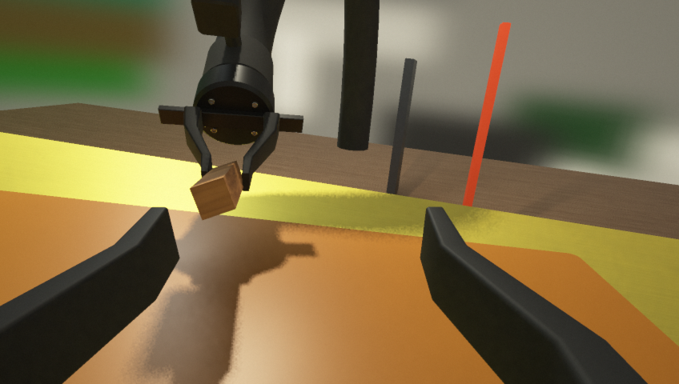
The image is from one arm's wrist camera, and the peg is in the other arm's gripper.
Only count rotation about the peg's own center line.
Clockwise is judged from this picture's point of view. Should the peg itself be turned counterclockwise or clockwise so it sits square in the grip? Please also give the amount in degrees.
Clockwise, 21 deg
